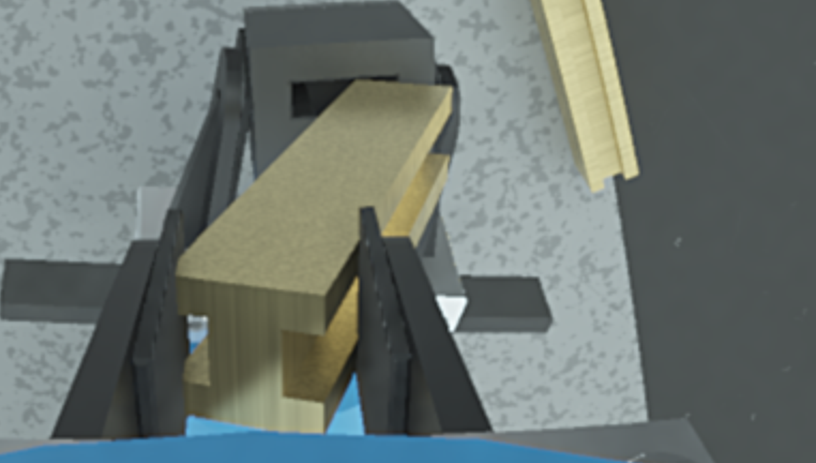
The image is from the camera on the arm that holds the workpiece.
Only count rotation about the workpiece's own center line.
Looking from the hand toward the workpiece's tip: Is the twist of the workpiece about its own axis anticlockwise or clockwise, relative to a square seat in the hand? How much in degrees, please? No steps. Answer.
0 degrees
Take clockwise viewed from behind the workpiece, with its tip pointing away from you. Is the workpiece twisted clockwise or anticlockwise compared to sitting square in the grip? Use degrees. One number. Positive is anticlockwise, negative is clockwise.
0
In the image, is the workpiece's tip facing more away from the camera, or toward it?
Away
